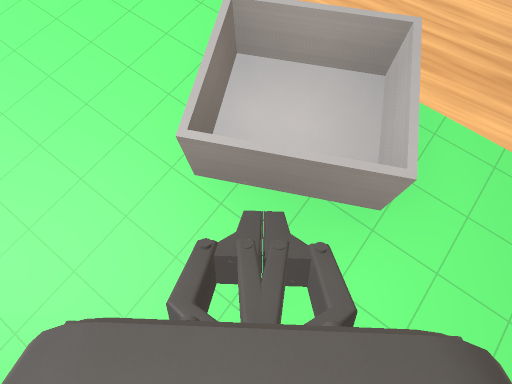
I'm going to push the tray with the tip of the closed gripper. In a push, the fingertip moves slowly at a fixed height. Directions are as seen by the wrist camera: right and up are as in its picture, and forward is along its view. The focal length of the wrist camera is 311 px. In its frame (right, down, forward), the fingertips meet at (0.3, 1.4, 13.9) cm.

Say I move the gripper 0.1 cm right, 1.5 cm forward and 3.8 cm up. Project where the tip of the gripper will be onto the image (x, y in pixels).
(263, 143)

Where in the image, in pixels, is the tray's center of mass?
(301, 106)

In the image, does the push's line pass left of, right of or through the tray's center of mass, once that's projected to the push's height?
Left of it

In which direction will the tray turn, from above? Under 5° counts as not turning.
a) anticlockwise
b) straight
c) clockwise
c

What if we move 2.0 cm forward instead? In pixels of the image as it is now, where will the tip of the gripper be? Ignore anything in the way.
(262, 220)
